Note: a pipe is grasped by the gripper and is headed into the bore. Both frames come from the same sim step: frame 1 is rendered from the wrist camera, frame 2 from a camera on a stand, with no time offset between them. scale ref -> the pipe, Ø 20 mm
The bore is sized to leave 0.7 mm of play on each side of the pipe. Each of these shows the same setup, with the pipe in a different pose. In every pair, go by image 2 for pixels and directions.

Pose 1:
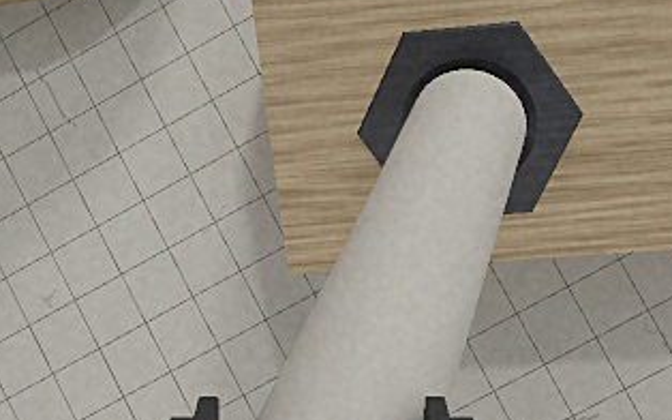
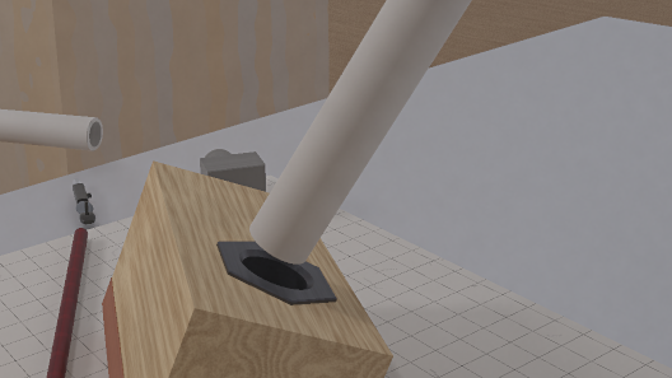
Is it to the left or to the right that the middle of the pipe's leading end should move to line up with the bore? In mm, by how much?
Right, 3 mm
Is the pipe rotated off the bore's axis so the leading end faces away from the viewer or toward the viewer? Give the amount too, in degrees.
Away, 6°
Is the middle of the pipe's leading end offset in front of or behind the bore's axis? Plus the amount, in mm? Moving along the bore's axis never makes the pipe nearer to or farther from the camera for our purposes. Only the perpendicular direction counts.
In front, 1 mm
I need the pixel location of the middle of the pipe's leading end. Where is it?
[278, 242]
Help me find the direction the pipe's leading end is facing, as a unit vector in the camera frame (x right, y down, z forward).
[-0.46, 0.83, 0.32]

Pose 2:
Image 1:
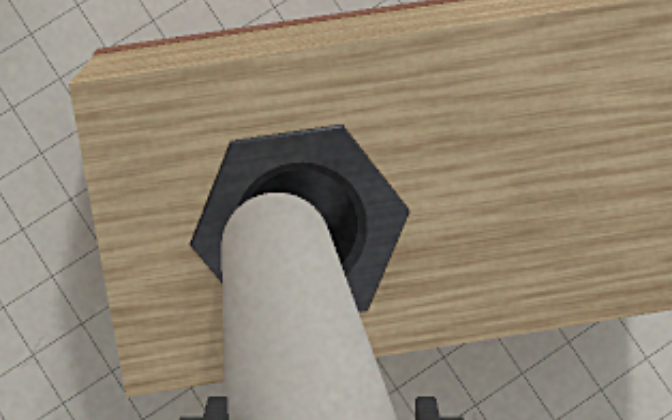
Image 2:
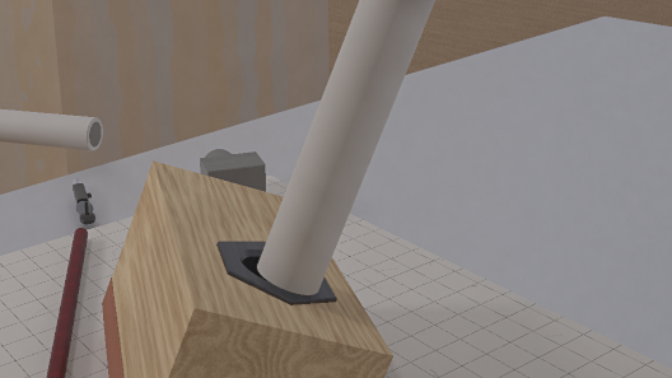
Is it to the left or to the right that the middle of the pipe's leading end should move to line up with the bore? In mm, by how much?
Left, 4 mm
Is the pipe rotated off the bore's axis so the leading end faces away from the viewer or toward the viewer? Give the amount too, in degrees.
0°
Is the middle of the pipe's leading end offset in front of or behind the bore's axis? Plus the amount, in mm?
In front, 4 mm
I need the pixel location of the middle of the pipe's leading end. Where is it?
[287, 277]
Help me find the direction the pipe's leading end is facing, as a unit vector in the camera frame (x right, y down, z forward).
[-0.33, 0.92, 0.21]

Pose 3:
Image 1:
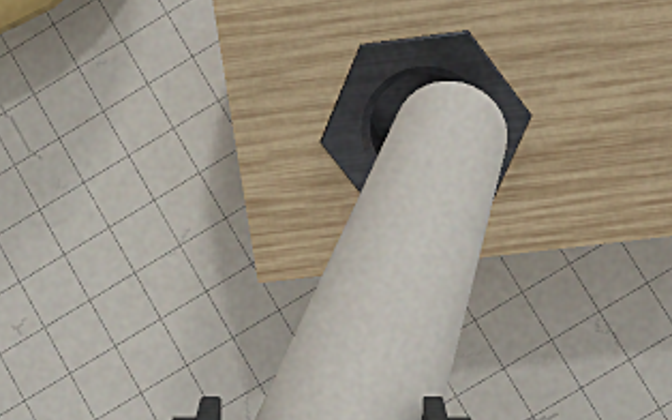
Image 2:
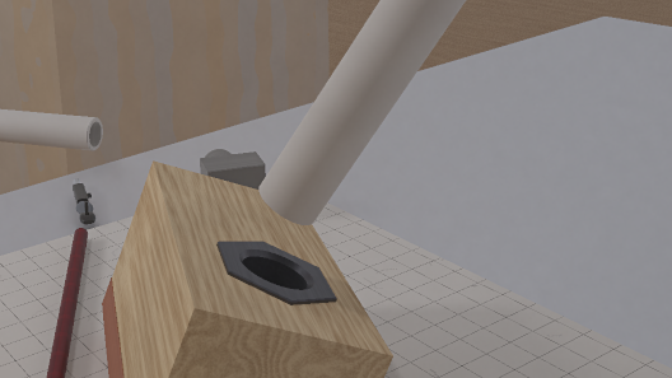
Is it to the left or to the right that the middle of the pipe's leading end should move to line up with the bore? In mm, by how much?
Right, 4 mm
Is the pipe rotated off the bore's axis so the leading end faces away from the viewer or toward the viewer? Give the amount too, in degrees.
Away, 7°
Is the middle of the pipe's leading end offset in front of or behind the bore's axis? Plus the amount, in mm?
Behind, 3 mm
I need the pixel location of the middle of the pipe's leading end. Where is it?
[286, 203]
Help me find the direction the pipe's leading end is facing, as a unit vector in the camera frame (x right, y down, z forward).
[-0.48, 0.81, 0.34]

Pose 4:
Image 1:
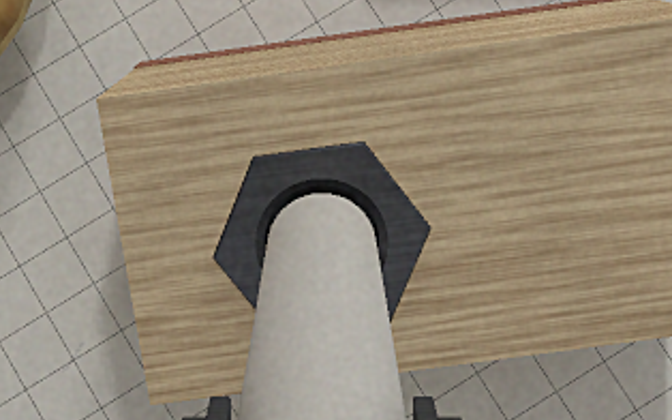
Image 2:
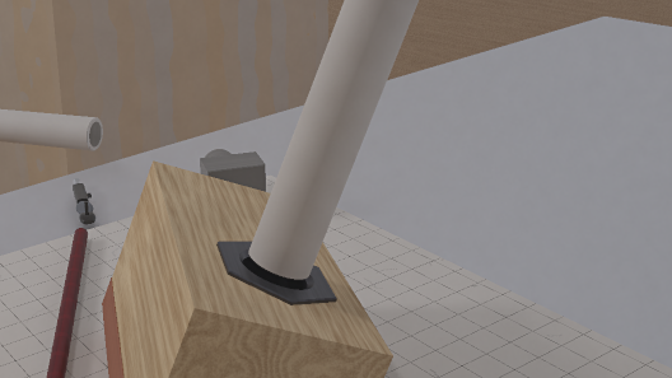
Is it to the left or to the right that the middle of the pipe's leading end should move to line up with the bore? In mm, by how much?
0 mm
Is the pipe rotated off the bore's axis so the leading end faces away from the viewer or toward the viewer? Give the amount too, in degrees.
0°
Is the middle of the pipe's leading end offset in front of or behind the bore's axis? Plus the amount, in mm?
0 mm
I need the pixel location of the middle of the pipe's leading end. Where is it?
[279, 262]
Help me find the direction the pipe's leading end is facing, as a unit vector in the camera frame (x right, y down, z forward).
[-0.33, 0.92, 0.21]

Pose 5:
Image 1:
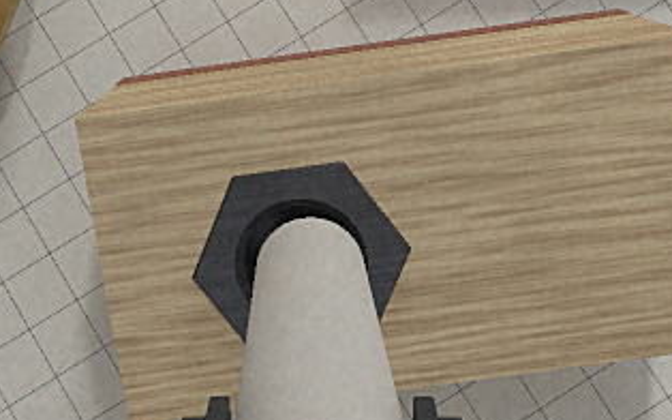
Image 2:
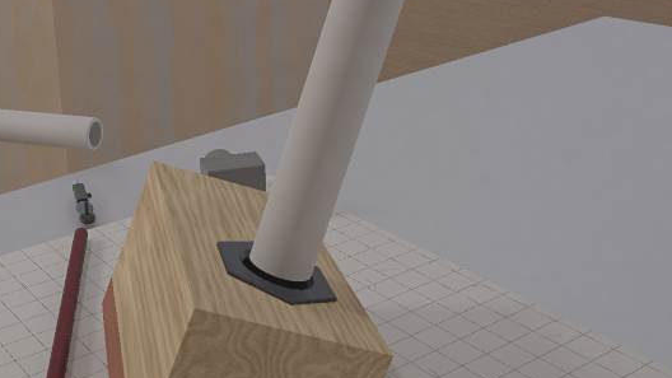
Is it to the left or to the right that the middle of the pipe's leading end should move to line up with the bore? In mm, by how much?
Left, 1 mm
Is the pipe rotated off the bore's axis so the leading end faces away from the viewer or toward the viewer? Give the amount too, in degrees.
0°
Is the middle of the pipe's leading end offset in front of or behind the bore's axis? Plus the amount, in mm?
Behind, 2 mm
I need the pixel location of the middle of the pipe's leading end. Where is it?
[280, 265]
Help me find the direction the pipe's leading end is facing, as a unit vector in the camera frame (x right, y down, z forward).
[-0.28, 0.94, 0.19]

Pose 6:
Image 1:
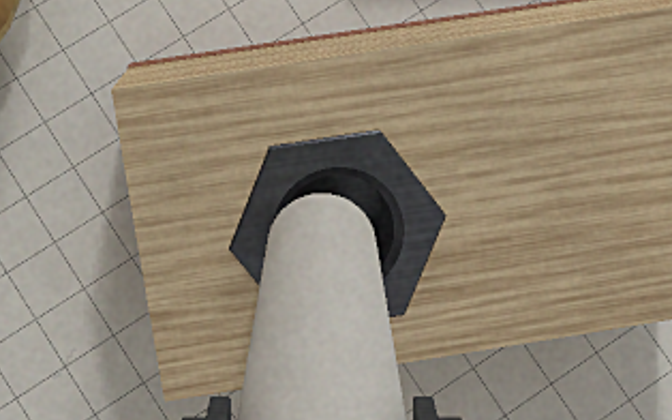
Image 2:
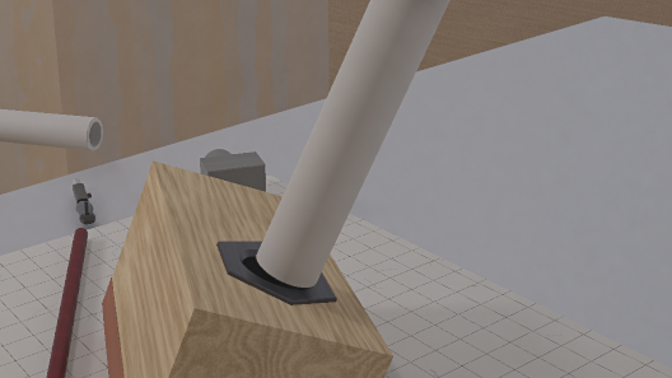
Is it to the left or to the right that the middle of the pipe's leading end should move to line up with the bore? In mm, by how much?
Left, 3 mm
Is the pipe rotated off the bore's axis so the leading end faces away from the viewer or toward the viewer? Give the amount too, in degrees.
Away, 4°
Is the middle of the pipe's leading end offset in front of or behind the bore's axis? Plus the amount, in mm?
In front, 3 mm
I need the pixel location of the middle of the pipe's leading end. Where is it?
[286, 268]
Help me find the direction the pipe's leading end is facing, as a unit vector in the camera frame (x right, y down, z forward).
[-0.36, 0.89, 0.29]
